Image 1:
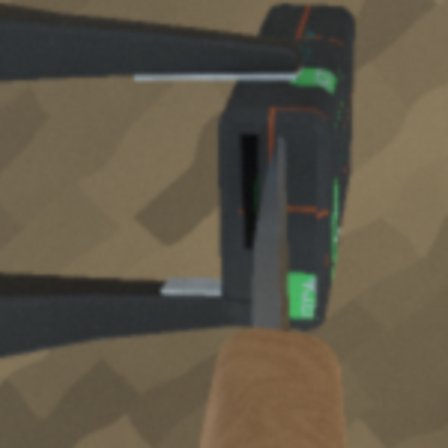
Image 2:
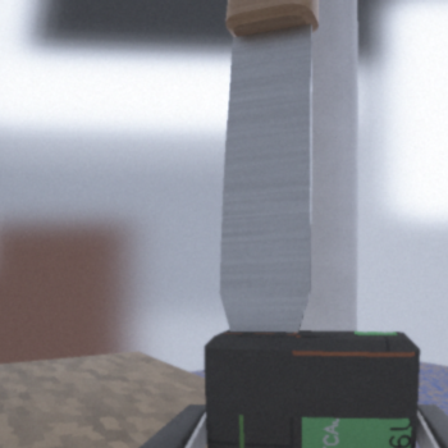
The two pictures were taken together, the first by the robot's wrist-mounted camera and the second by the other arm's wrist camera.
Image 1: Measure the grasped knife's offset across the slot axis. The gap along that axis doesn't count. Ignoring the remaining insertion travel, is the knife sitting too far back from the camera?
No.

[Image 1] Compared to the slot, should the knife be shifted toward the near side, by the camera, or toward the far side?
Toward the far side, 5 mm.

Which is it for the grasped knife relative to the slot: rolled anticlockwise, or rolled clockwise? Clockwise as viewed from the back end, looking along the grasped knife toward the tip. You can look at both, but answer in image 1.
Clockwise

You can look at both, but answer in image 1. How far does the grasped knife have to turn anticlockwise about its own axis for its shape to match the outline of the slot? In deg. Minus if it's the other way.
11

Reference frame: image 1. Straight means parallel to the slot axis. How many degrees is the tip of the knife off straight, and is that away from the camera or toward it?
3°, away from the camera

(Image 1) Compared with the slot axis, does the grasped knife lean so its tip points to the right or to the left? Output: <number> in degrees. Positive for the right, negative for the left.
-6

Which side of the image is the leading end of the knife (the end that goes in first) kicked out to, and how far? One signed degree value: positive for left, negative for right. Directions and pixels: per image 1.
6°
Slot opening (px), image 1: (250, 193)
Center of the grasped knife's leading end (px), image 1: (268, 175)
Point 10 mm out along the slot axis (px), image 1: (242, 218)
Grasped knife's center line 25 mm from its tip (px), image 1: (268, 237)
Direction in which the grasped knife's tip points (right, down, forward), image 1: [0.00, -0.62, 0.79]
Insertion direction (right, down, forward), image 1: [0.12, -0.62, 0.77]
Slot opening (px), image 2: (279, 336)
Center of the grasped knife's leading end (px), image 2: (263, 331)
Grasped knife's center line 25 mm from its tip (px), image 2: (265, 212)
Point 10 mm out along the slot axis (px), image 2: (280, 285)
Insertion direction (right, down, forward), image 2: [-0.01, 1.00, 0.06]
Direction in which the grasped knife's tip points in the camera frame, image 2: [0.00, 1.00, -0.06]
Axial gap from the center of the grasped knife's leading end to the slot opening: 0 mm
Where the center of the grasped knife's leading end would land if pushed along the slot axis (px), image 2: (263, 333)
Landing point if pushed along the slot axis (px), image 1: (269, 174)

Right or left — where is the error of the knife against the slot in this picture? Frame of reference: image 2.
Left
